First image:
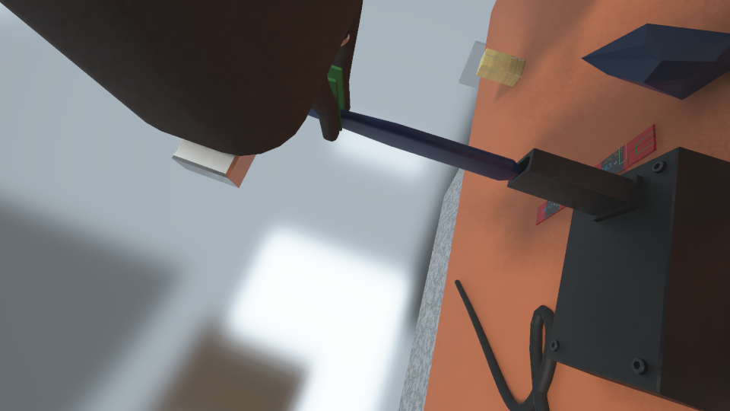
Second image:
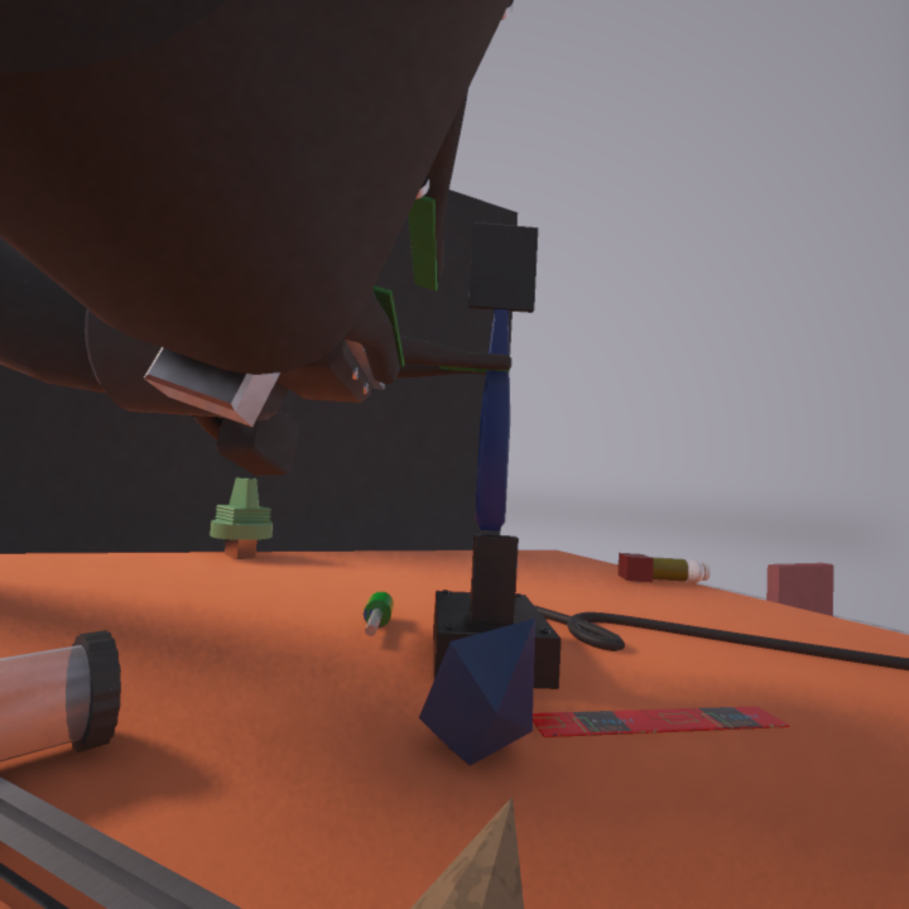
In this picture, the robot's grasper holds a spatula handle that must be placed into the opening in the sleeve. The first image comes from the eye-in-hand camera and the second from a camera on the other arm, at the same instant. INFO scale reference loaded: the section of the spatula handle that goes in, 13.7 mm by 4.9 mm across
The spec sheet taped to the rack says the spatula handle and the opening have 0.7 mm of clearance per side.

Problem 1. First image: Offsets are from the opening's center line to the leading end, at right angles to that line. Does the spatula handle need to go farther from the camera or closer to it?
Farther from the camera, by 4 mm.
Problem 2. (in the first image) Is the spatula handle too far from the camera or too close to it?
Too close to the camera, by 4 mm.
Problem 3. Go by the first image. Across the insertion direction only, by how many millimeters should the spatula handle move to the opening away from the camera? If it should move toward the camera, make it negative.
+4 mm
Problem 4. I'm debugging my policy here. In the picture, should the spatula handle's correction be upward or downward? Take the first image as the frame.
Upward
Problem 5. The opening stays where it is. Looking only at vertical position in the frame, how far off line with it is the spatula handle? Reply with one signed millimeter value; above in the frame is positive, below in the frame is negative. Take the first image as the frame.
-2 mm
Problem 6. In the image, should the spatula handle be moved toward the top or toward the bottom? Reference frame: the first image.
Top
